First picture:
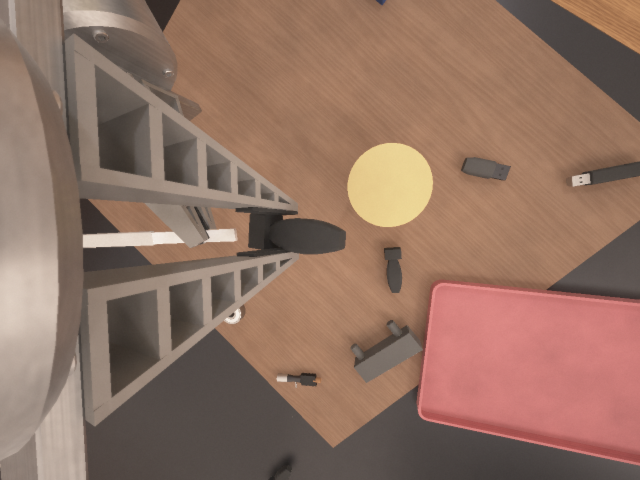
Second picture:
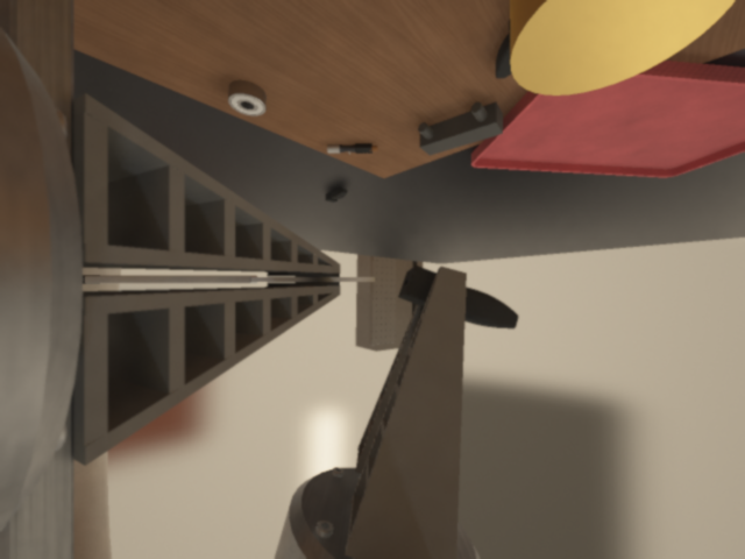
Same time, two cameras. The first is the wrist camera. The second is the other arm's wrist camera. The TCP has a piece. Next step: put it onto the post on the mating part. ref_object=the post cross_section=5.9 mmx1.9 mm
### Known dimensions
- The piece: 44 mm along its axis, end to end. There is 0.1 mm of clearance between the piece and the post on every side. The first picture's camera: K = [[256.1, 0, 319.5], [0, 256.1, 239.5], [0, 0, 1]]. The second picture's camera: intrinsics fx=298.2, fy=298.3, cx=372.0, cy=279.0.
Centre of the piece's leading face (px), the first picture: (257, 230)
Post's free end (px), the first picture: (235, 234)
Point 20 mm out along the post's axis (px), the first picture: (274, 233)
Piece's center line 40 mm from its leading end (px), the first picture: (332, 239)
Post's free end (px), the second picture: (374, 279)
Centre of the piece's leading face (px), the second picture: (406, 282)
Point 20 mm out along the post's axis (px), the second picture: (426, 279)
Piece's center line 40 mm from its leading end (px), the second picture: (502, 317)
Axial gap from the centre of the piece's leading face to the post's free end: 1.21 cm
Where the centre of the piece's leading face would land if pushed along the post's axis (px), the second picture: (374, 282)
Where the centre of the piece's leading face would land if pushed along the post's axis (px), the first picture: (234, 231)
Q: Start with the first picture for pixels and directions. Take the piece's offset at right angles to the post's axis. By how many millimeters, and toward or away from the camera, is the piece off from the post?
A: 1.2 mm toward the camera.
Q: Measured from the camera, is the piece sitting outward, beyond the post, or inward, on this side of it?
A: Inward
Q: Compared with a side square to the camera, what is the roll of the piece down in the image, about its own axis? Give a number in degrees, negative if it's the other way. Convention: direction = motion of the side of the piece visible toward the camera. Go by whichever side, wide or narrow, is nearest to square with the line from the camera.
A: 5
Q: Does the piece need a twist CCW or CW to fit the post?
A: It needs a 9° twist CCW.
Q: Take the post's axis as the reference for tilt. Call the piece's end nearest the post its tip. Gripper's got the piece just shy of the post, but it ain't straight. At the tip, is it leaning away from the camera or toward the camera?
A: Away
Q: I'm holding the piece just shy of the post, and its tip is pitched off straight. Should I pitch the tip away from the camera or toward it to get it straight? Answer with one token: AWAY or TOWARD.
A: TOWARD
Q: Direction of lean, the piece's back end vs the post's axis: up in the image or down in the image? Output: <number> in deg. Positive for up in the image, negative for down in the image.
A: -7
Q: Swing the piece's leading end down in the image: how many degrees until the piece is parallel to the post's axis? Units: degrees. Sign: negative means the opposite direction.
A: 7
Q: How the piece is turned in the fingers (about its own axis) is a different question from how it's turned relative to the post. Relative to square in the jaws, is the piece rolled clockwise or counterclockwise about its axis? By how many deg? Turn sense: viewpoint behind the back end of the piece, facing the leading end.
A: Clockwise, 1°
